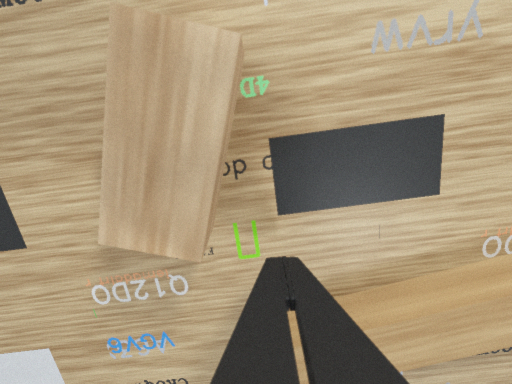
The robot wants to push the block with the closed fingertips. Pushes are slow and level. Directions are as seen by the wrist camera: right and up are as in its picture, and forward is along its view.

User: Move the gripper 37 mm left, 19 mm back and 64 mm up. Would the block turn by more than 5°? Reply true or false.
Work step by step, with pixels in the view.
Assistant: The push goes from (281, 261) to (178, 89).
In the view, it goes mostly up.
The center of mass is at (175, 144).
The push's line passes right of the center of mass.
Pushing up, right of the center of mass, turns it counterclockwise.
Answer: true

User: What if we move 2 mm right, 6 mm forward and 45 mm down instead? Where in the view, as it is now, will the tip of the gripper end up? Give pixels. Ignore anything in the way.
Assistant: (283, 360)
